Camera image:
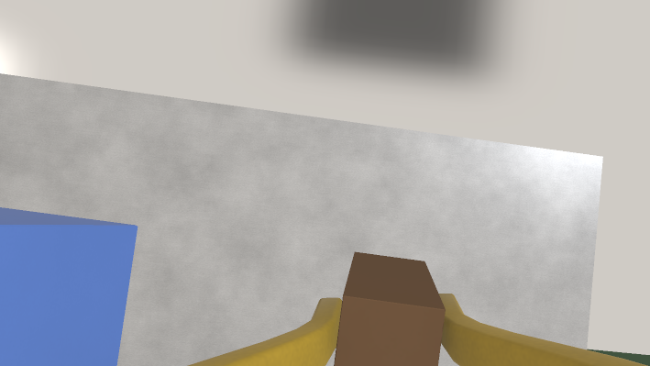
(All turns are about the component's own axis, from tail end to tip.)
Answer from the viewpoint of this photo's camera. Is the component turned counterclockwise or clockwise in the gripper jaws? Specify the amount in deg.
clockwise, 9.9°
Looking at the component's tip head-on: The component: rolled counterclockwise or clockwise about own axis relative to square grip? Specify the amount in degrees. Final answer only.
counterclockwise, 9.9°
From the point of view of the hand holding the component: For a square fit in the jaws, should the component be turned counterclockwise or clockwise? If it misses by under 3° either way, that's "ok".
counterclockwise
